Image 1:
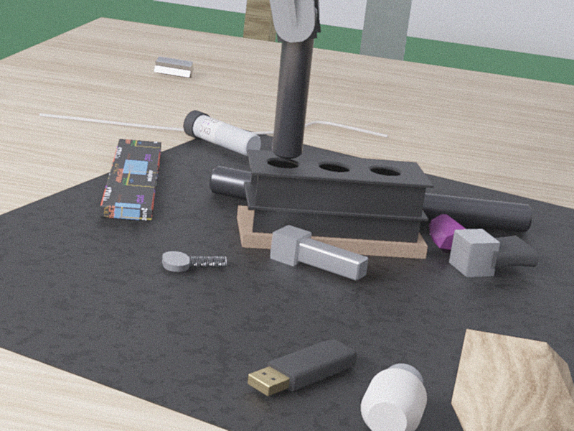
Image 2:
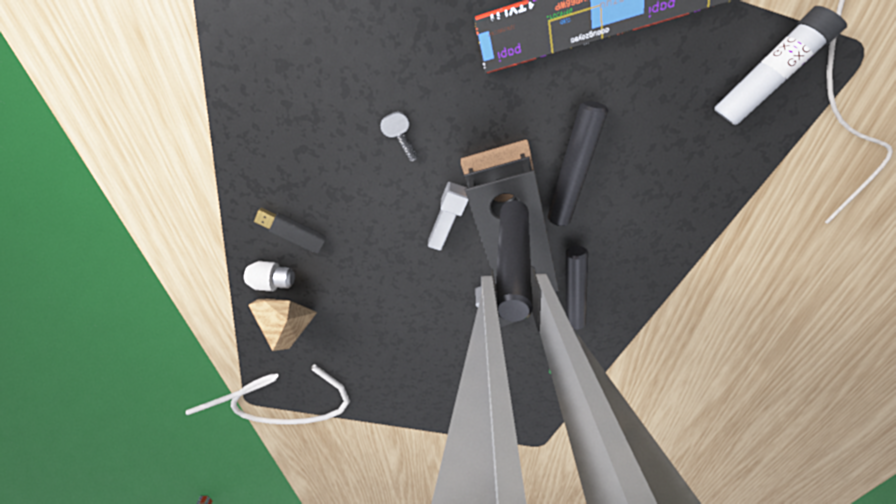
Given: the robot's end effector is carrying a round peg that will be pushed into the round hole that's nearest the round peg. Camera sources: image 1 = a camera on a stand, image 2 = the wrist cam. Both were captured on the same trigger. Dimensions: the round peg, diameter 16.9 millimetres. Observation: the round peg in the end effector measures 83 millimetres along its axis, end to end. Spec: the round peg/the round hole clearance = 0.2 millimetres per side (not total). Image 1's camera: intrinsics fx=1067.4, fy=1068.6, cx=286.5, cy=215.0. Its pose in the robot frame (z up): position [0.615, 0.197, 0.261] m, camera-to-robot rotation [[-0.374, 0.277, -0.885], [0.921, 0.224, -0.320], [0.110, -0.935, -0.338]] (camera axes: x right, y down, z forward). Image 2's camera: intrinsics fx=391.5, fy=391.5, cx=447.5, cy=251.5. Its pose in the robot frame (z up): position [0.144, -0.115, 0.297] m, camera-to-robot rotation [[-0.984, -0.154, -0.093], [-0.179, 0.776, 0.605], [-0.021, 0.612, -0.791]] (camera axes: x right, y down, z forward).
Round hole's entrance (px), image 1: [282, 162]
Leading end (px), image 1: [286, 153]
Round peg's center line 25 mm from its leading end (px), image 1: [290, 111]
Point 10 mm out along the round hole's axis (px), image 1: [284, 145]
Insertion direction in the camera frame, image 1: [-0.11, 0.93, 0.34]
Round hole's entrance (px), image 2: [505, 206]
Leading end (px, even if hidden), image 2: [514, 210]
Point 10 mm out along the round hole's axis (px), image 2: [506, 215]
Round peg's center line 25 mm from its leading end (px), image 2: [514, 234]
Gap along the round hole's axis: 4 mm
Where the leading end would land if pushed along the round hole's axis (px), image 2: [513, 207]
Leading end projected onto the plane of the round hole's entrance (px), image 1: [286, 160]

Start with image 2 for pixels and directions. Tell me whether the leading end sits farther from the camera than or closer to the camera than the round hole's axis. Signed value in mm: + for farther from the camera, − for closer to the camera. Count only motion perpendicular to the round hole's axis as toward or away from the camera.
2

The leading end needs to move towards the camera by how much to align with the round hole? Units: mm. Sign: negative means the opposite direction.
2

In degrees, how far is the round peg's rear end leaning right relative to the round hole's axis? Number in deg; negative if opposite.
-7

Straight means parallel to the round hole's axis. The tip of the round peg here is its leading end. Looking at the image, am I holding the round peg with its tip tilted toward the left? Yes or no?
No

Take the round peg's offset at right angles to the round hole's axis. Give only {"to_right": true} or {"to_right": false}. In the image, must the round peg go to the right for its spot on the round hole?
{"to_right": false}

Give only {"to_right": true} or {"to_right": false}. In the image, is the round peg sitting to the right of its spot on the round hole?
{"to_right": true}

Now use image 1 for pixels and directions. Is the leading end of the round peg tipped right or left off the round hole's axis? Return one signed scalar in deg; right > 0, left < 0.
1
